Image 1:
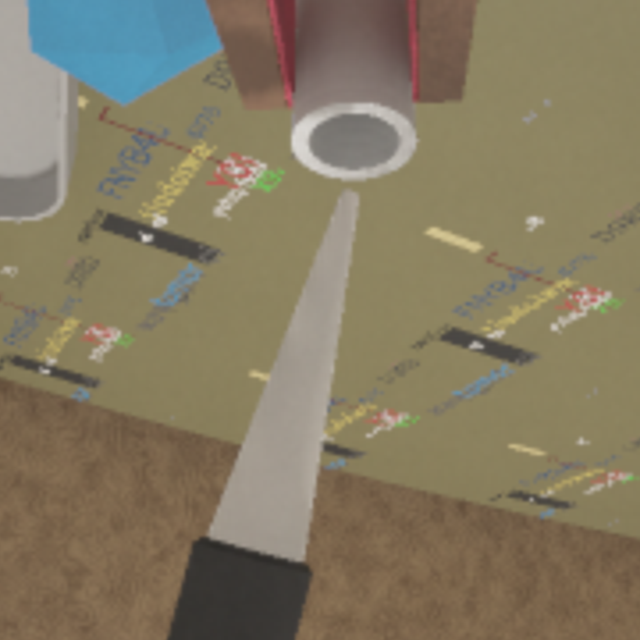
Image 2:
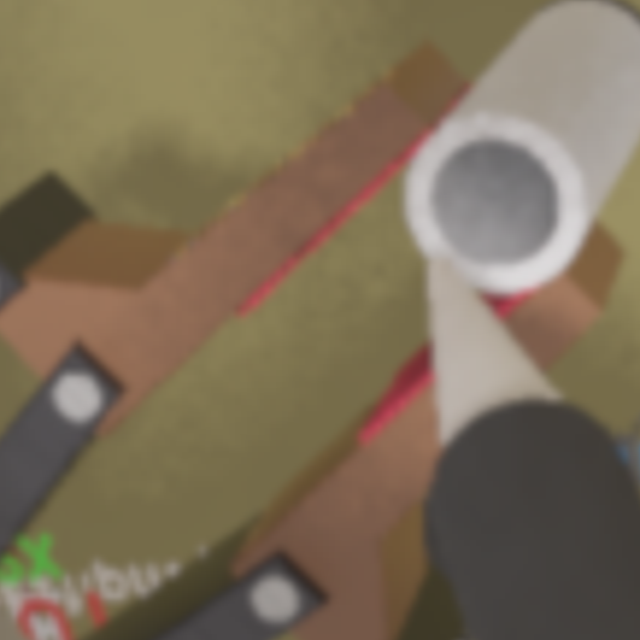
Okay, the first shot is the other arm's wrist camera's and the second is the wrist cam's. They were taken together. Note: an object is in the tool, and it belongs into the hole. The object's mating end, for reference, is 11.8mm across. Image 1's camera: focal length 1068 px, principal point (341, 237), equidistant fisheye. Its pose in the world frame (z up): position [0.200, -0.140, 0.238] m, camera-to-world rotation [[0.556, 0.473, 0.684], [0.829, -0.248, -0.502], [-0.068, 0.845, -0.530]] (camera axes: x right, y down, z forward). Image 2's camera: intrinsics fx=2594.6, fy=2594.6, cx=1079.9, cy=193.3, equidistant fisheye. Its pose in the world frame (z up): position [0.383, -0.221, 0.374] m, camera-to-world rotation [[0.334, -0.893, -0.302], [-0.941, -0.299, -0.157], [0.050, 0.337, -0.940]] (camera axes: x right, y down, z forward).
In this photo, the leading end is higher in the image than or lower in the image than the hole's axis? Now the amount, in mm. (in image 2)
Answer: lower, 2.7 mm

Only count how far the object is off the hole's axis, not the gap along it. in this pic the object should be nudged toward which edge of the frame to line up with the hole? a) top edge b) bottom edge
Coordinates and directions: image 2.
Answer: a

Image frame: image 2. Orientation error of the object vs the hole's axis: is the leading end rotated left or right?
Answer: left

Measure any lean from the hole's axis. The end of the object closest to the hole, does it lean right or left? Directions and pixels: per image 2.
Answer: It leans left.

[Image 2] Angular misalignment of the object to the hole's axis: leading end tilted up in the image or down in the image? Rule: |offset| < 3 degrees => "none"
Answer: none

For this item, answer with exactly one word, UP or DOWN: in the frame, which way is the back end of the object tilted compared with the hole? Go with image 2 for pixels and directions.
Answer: DOWN
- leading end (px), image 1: (350, 194)
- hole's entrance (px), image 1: (354, 142)
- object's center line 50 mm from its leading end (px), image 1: (245, 585)
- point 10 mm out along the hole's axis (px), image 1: (354, 203)
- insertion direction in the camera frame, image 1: [0.00, -0.84, 0.54]
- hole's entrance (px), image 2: (495, 203)
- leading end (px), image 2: (440, 270)
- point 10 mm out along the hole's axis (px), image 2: (471, 237)
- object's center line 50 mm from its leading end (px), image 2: (536, 510)
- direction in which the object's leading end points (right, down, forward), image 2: [-0.36, -0.31, 0.88]
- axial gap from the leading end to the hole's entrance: 11.2 mm
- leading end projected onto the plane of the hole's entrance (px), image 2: (468, 231)
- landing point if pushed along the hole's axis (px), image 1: (350, 125)

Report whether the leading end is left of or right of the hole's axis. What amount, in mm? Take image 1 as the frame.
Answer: left, 0.5 mm

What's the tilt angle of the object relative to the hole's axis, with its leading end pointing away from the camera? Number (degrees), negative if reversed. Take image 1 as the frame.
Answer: -16
